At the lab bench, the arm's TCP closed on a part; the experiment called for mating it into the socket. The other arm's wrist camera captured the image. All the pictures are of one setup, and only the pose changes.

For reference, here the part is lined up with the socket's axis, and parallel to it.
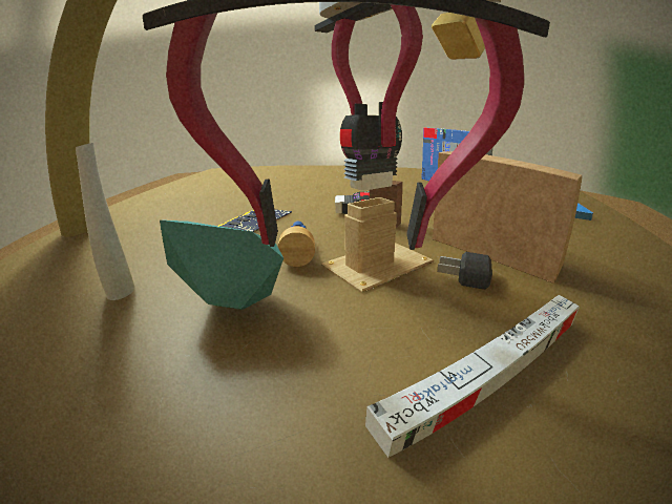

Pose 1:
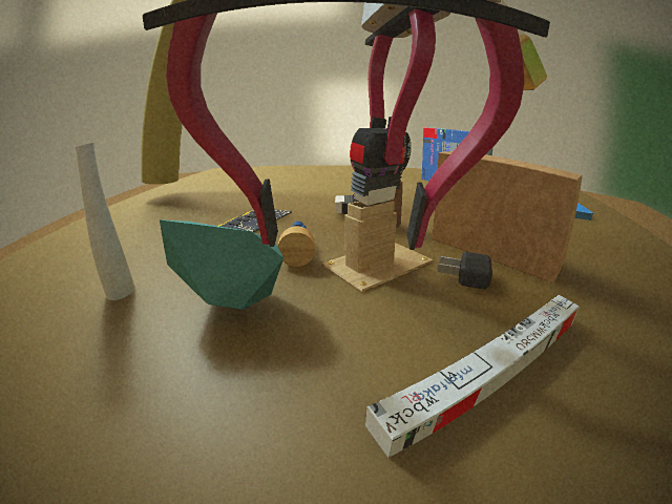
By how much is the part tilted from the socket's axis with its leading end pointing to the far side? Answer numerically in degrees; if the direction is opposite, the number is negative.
7
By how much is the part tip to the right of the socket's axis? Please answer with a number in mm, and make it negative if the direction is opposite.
2
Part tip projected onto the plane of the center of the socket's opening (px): (374, 201)

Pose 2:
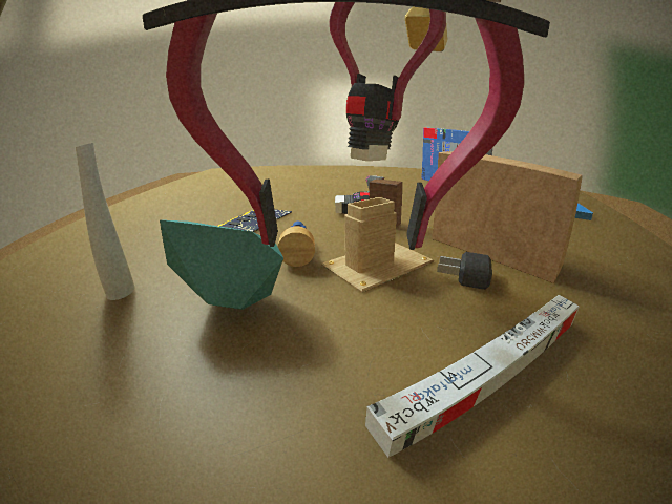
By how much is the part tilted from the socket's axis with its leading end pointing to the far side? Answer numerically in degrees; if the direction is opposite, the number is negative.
-1
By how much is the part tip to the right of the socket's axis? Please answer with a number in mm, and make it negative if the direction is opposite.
-2
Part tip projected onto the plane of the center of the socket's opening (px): (368, 202)

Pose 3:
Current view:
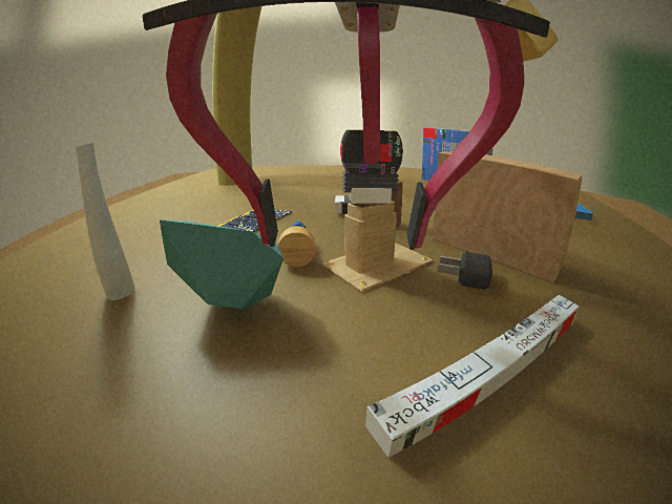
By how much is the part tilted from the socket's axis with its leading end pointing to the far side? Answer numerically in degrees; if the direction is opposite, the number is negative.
-3
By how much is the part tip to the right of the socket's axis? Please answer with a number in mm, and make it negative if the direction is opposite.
-1
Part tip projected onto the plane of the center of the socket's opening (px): (369, 203)

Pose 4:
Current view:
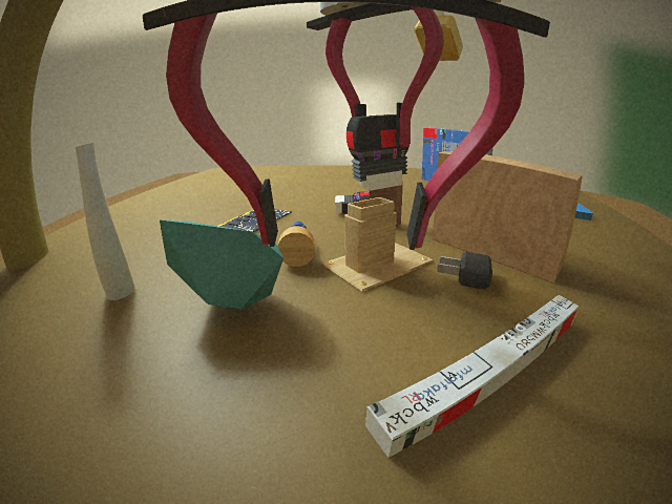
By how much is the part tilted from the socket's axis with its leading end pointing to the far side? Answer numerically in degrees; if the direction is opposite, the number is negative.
4
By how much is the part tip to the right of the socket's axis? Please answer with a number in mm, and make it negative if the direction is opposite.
7
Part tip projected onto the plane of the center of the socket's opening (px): (380, 201)

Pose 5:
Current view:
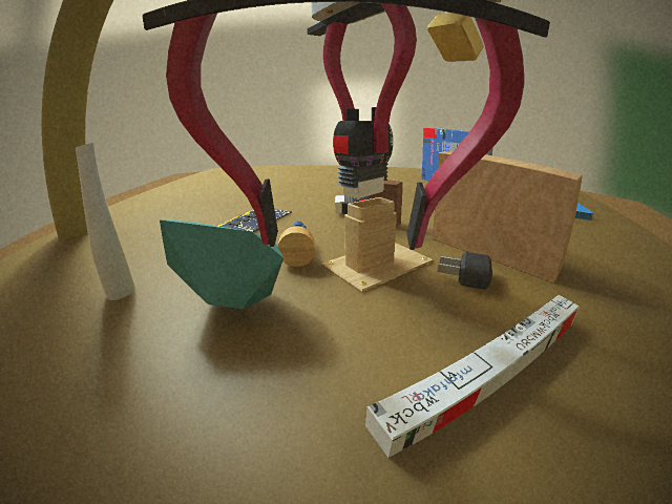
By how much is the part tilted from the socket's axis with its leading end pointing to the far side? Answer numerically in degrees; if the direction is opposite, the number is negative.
0
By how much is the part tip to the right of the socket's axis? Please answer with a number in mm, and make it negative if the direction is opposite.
-5
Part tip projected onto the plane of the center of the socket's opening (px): (364, 204)

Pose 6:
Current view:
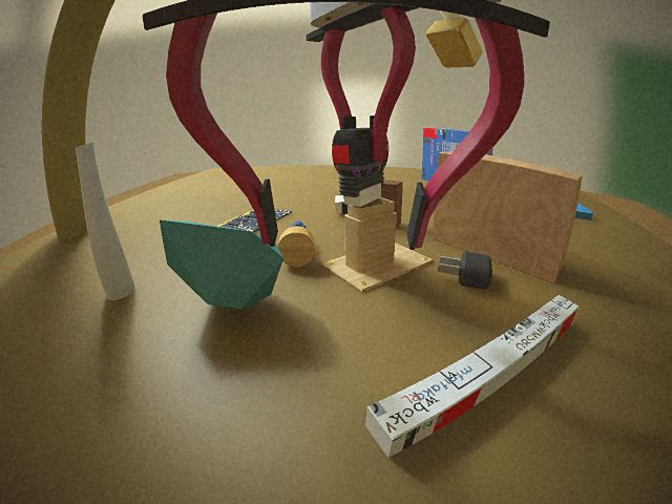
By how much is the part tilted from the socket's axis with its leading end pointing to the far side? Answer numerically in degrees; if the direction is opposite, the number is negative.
1
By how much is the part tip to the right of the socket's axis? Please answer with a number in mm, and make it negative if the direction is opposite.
-6
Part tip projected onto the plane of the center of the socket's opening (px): (363, 203)

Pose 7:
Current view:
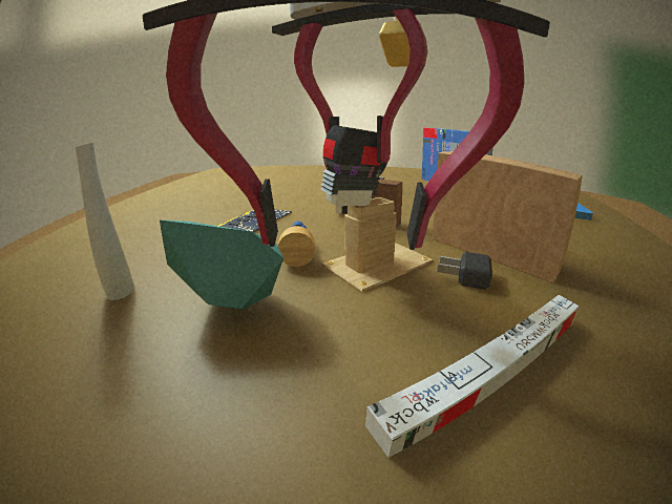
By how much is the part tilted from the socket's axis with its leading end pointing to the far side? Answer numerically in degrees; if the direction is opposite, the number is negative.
0
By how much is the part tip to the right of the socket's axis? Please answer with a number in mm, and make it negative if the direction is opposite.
-16
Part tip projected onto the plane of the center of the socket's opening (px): (347, 206)
